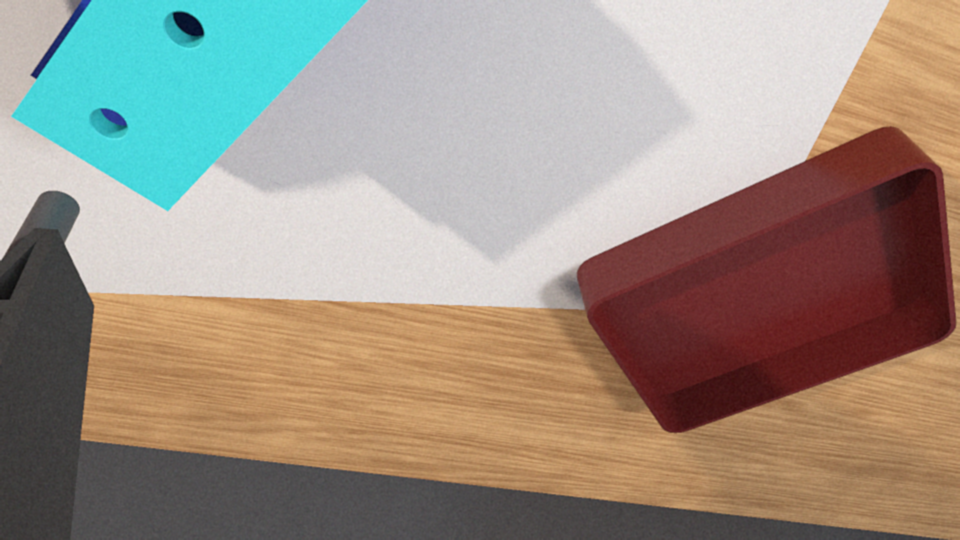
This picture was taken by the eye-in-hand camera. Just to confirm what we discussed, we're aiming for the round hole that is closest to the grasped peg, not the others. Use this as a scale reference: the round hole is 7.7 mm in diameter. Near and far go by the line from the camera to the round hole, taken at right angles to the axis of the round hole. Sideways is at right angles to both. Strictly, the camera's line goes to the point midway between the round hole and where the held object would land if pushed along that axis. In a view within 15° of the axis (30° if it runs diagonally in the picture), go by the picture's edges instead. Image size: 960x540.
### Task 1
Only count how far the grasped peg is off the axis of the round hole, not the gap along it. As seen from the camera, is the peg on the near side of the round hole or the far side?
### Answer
far

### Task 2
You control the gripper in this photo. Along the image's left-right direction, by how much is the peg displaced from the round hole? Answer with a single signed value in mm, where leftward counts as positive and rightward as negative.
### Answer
-0.7 mm

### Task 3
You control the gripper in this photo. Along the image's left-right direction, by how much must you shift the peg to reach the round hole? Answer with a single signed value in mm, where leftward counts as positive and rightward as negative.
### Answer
+0.7 mm

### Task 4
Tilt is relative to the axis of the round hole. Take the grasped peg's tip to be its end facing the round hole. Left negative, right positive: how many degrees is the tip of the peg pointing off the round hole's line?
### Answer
-3°

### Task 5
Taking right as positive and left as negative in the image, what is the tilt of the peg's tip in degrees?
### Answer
-3°

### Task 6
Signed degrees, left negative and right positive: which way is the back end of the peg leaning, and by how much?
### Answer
+3°
